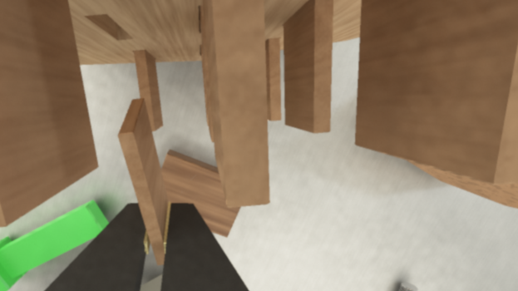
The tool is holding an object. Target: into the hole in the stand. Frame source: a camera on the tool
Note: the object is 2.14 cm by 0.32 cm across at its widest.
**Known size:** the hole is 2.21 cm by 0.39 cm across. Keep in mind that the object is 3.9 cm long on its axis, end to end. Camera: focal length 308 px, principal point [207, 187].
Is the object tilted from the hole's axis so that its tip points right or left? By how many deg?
6 degrees left

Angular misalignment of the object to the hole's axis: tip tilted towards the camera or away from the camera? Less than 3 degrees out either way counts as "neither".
towards

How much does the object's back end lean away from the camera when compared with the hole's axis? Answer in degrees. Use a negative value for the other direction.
18

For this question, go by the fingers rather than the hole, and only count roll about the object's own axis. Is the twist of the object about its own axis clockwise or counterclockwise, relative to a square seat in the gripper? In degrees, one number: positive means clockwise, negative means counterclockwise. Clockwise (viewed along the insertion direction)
3

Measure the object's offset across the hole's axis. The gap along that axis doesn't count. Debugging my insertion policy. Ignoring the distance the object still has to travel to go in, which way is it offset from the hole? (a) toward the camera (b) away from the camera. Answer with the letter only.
b

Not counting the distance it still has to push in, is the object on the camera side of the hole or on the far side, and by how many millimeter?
On the far side, 1.8 mm.

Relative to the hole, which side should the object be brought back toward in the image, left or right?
Left

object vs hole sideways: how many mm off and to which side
1.4 mm, right

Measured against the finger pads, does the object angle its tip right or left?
left

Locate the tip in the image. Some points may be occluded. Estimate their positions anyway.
[132, 113]

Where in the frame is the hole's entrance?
[113, 29]

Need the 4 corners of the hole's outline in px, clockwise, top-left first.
[83, 16], [106, 13], [134, 39], [117, 40]

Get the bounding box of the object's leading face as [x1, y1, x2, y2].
[117, 97, 144, 134]

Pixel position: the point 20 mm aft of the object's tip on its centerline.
[151, 185]

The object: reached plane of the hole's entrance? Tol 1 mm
no

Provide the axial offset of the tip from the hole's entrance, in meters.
0.0171

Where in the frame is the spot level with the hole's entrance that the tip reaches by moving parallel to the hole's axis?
[120, 31]

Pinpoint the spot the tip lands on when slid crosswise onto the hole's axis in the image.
[126, 114]

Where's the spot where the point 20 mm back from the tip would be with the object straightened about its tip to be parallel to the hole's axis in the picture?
[144, 197]
